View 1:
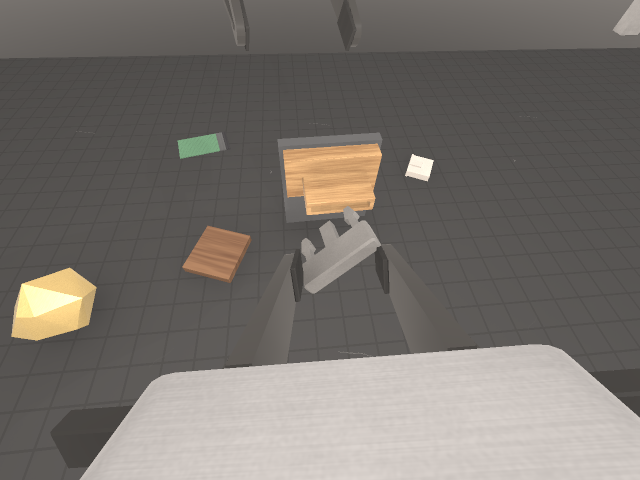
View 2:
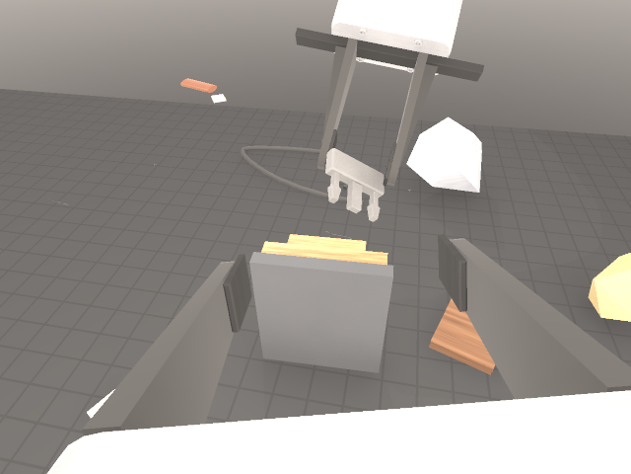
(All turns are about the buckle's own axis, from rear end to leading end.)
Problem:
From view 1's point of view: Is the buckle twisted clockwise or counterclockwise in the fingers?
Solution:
counterclockwise
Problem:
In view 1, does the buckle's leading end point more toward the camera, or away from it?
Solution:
away
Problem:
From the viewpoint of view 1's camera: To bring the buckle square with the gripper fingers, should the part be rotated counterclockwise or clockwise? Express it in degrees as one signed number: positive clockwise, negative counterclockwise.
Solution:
31.2
